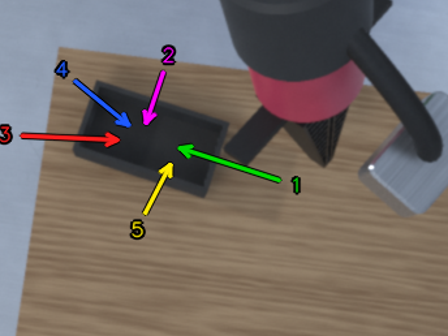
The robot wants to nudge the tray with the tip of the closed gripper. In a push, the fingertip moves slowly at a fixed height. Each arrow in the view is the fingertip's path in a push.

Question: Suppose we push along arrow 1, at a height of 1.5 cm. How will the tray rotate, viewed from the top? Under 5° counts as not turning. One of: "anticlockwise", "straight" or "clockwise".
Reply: straight
